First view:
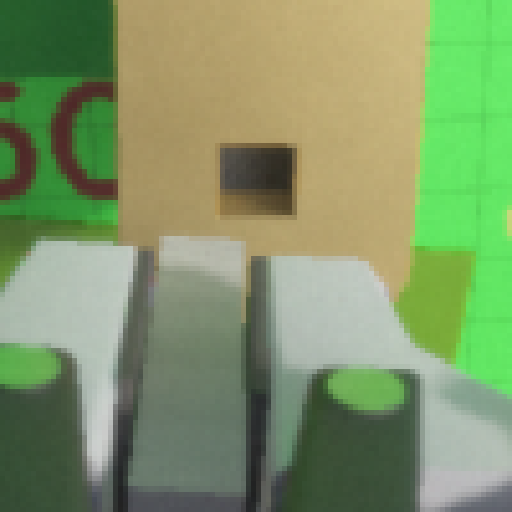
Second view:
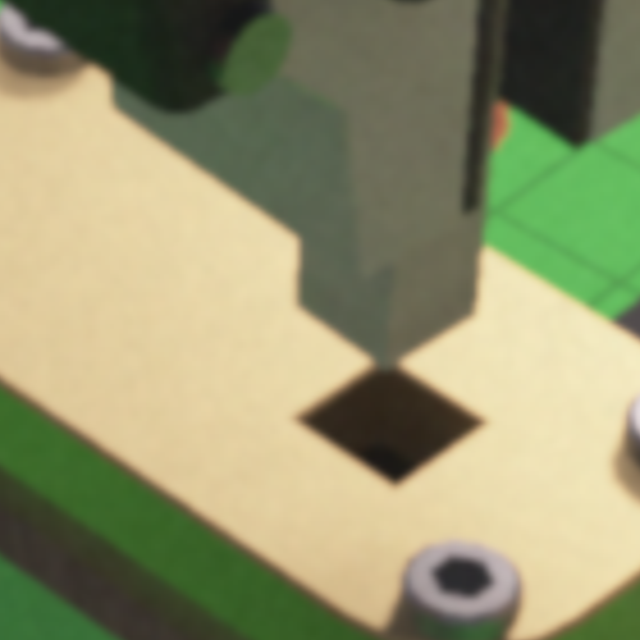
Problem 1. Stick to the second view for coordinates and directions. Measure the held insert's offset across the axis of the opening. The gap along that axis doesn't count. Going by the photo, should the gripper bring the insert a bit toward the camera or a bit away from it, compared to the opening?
A bit away from the camera, 6.1 mm.
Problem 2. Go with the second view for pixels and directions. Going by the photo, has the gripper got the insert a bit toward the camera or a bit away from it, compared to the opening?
A bit toward the camera, 6.1 mm.
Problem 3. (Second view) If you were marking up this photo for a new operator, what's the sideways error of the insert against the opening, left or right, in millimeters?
Left, 0.8 mm
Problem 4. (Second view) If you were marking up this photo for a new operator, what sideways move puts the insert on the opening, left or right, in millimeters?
Right, 0.8 mm
